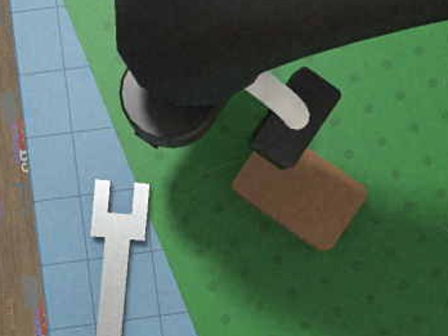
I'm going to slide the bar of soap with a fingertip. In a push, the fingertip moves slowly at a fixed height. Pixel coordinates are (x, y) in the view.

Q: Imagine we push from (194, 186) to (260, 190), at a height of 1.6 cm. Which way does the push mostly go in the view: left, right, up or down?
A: right

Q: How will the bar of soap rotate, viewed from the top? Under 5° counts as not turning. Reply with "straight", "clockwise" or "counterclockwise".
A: straight
